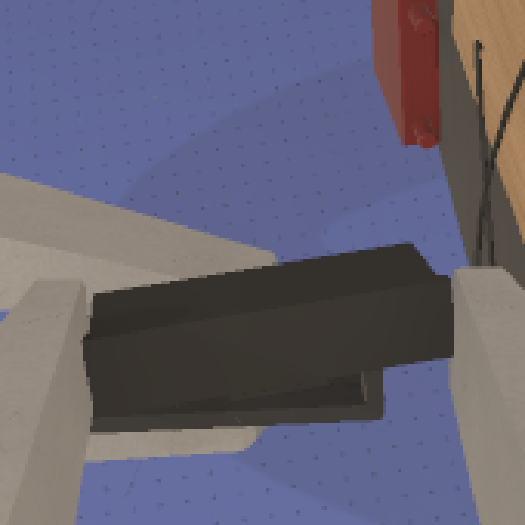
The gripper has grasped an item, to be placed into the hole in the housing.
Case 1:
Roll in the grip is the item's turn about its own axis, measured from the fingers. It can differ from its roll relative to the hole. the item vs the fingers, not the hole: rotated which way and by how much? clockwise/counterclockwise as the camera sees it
counterclockwise, 6°
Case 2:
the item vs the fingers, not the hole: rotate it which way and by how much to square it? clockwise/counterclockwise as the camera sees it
clockwise, 6°
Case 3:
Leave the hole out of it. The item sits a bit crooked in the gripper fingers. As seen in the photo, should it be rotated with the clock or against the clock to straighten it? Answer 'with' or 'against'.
with
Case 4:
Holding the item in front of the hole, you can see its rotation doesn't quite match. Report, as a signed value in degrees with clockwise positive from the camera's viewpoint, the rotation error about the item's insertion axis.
-5 degrees
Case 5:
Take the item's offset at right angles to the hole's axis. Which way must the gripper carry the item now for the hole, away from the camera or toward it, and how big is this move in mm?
Away from the camera, 16 mm.
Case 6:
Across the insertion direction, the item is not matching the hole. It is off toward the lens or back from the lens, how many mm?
Toward the lens, 16 mm.
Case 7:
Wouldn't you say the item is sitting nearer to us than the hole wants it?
Yes
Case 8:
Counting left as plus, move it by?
5 mm
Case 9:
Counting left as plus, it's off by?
-5 mm
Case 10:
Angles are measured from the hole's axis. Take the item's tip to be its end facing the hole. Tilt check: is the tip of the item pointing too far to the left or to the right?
left
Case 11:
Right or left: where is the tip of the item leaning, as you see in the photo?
left
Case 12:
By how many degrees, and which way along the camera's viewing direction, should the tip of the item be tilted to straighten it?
4° toward the camera
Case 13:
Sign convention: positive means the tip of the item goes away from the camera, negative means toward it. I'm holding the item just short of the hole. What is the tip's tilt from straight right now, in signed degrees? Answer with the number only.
4
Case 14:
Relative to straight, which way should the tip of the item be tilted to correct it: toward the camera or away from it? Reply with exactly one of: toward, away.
toward
